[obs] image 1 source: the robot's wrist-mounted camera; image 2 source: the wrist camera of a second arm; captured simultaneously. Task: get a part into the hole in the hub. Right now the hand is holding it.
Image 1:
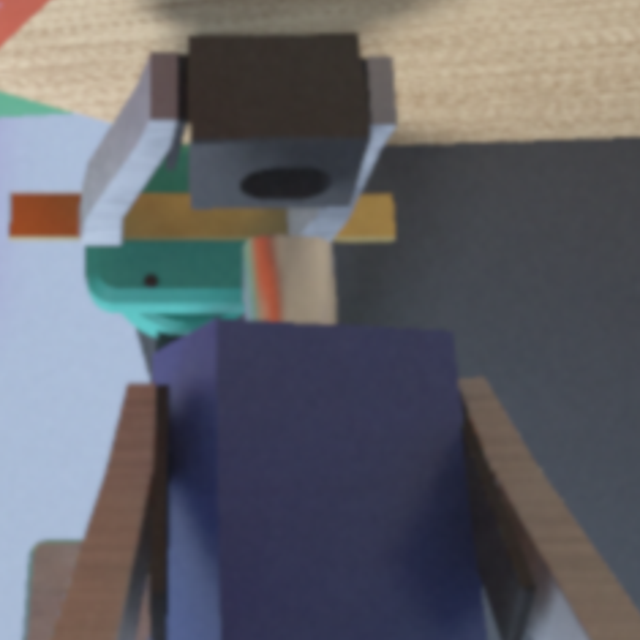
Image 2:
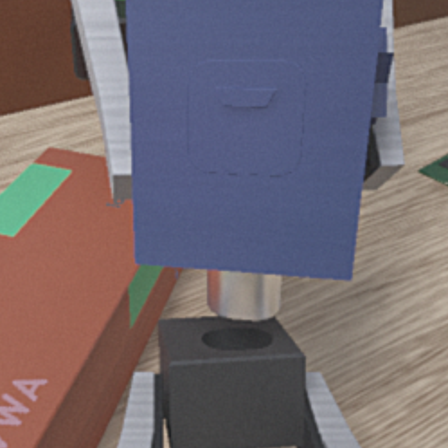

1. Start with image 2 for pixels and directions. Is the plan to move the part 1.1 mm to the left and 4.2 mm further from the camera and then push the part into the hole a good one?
Not yet. Swing the part's back end 8.8 degrees further from the camera, pivoting on its leading end. Twist it 17.4 degrees anticlockwise, as seen from its back end. Then make that move, and slide it straight in.
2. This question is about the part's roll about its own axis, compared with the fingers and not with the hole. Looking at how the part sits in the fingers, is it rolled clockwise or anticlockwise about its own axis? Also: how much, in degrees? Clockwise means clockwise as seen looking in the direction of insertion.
17.3 degrees clockwise
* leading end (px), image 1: (287, 244)
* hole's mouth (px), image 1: (285, 184)
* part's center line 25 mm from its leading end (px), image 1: (294, 391)
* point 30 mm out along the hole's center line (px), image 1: (297, 351)
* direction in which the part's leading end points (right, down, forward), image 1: [0.00, -0.93, 0.37]
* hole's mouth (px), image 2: (237, 338)
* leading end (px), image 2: (242, 306)
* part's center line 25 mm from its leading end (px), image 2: (246, 198)
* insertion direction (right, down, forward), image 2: [0.02, 0.98, 0.20]
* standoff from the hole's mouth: 9.5 mm
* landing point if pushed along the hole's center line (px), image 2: (242, 346)
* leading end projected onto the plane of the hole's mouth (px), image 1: (284, 195)
